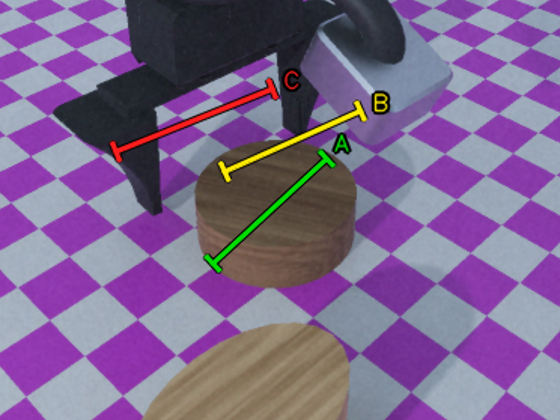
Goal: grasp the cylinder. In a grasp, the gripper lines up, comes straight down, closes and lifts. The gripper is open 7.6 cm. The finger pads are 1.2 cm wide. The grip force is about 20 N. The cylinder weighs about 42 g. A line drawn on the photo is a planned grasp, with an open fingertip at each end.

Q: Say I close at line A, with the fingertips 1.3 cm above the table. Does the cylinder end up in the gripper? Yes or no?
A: Yes
